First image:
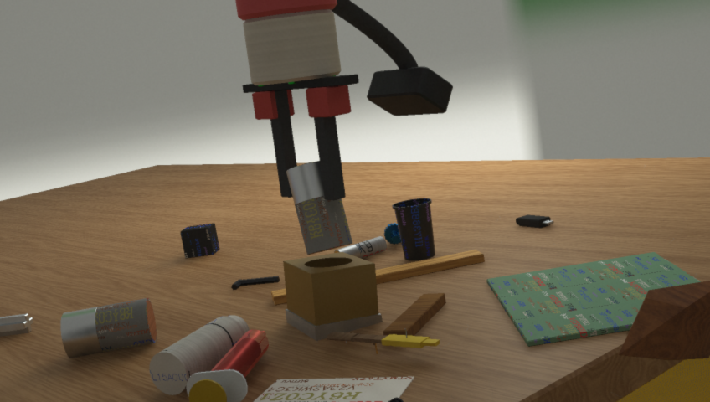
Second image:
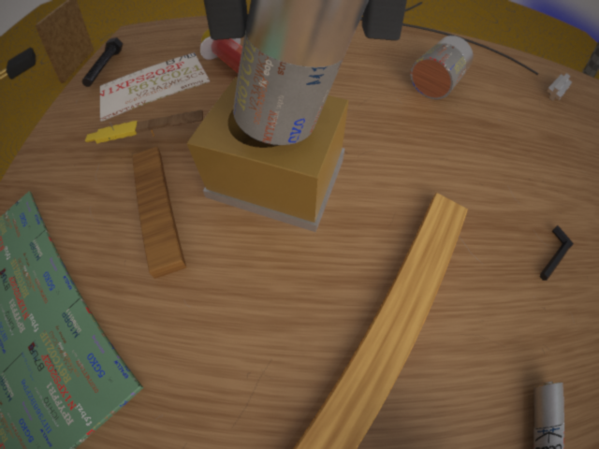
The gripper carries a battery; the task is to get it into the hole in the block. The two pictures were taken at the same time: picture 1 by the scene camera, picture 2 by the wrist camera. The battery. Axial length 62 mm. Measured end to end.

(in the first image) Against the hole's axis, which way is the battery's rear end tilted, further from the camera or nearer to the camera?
further

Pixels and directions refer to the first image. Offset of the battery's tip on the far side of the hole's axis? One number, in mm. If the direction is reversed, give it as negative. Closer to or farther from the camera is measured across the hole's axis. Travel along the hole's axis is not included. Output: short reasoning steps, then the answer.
The first image: leading end at (330, 249), hole at (328, 262)
The second image: leading end at (274, 113), hole at (267, 117)
Let g be the gap along the axis, d the offset away from the first image's camera, and s the offset to the right in the first image
s ≈ 1.8 mm
In the first image it looks 9.0 mm out along the axis: 0.98 g + 0.19 d = 9.0
In the second image it looks 1.2 mm out along the axis: 0.72 g - 0.52 d - 0.46 s = 1.2
Solving: g = 7.8 mm, d = 7.0 mm
=> +7.0

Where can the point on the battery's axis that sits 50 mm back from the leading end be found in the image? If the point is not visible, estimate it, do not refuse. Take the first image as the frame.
(312, 180)

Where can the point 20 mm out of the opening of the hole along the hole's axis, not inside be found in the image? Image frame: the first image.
(326, 233)

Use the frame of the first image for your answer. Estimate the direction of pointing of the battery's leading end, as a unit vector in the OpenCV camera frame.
[0.25, 0.97, -0.06]

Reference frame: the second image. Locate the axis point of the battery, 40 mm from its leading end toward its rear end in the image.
(299, 27)

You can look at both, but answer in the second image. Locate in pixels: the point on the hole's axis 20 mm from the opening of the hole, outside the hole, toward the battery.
(262, 81)

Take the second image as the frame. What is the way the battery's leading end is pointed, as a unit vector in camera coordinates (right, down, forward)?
[-0.24, 0.47, 0.85]

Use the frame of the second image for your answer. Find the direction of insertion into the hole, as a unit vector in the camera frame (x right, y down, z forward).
[0.01, 0.48, 0.88]

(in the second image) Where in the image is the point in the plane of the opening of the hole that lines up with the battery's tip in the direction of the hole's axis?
(276, 127)

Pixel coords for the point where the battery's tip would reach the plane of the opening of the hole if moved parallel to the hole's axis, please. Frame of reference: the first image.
(331, 260)

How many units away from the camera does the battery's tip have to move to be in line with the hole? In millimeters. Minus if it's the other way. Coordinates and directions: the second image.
+6.4

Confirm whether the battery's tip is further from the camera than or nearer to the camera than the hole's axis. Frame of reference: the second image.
nearer
